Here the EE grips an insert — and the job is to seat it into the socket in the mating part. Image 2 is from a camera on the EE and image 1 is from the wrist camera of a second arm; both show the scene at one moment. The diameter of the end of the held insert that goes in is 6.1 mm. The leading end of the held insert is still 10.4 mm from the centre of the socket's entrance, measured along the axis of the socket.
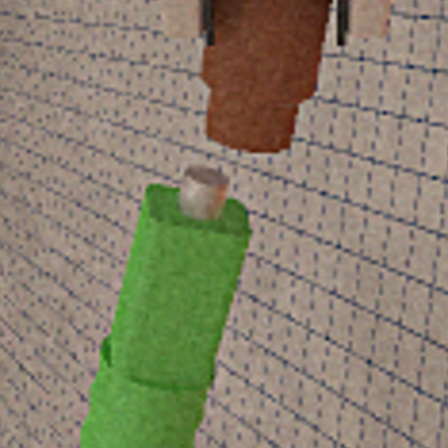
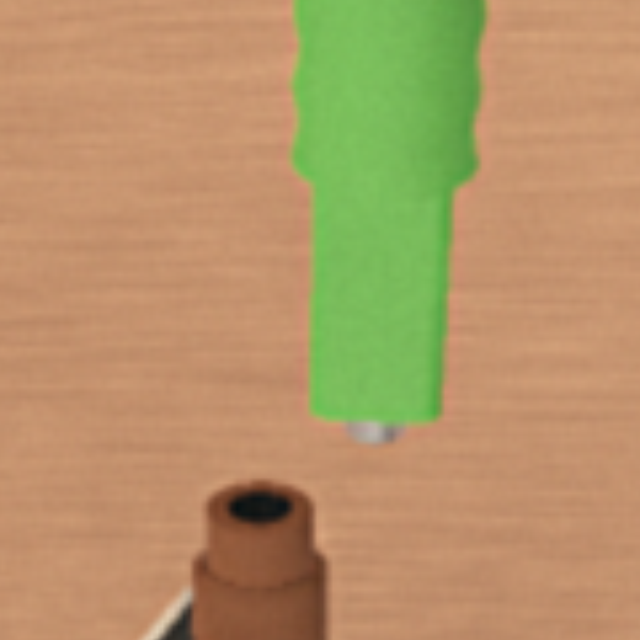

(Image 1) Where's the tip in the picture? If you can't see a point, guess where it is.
(207, 175)
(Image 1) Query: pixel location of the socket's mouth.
(248, 135)
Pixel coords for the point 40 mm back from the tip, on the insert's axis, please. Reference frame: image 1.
(140, 429)
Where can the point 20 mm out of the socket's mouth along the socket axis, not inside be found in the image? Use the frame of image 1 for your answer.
(223, 282)
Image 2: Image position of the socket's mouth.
(259, 507)
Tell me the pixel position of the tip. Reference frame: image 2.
(374, 427)
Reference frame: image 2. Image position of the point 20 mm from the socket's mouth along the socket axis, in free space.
(259, 320)
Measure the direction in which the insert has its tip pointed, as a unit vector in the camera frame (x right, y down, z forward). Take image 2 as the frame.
[-0.03, 0.81, 0.59]
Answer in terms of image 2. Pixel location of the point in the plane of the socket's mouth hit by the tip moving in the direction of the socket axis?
(372, 522)
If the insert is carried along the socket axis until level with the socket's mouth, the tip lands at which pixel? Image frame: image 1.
(219, 101)
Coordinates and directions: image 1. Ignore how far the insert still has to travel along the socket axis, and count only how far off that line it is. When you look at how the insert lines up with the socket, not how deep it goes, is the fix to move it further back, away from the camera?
No
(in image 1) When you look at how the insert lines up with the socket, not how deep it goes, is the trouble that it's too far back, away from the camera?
Yes
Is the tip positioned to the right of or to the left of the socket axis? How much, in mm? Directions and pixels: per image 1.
left, 4.1 mm
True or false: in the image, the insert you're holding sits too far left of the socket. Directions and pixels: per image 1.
True
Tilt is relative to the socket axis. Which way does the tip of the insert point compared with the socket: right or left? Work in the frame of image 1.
Right
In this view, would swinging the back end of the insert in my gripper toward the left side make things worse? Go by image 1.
Yes
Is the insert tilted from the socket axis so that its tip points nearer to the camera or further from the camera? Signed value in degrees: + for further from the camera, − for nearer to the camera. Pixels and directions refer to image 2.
6
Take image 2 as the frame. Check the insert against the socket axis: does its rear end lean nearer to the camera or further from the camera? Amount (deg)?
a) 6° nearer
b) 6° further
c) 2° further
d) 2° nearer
a
